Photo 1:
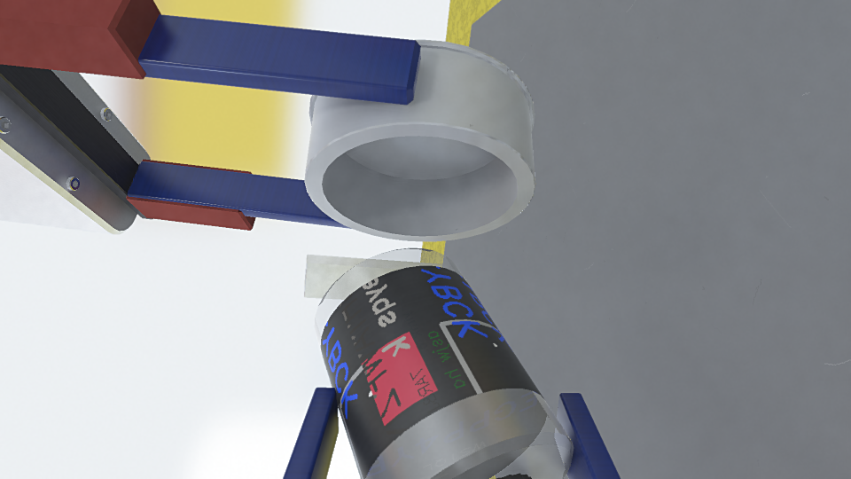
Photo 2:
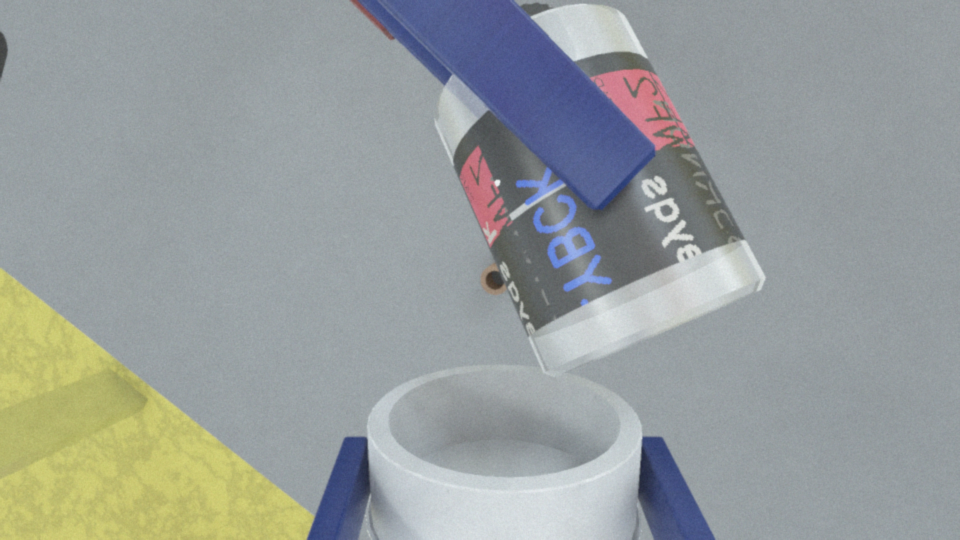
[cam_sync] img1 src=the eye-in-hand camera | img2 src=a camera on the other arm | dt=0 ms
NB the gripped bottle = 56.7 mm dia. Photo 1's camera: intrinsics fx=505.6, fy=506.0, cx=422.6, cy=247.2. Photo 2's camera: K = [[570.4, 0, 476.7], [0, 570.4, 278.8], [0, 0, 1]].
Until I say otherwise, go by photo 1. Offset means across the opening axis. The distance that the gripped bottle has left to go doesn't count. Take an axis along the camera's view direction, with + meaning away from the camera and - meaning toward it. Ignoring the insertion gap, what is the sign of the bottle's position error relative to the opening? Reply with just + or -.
+
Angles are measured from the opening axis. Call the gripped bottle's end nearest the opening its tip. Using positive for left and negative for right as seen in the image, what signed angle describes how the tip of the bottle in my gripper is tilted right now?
22°
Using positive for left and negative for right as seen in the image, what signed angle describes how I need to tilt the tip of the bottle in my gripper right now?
-22°
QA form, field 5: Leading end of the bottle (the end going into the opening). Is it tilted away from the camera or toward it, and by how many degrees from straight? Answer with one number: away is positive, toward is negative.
26°
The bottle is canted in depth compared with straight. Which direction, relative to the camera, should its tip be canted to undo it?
Toward the camera
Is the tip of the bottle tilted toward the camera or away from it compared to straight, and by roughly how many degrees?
Away from the camera, 26°
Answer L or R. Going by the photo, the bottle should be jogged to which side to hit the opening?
R
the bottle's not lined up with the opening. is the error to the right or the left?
to the left
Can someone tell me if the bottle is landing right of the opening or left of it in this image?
It's landing left of it.
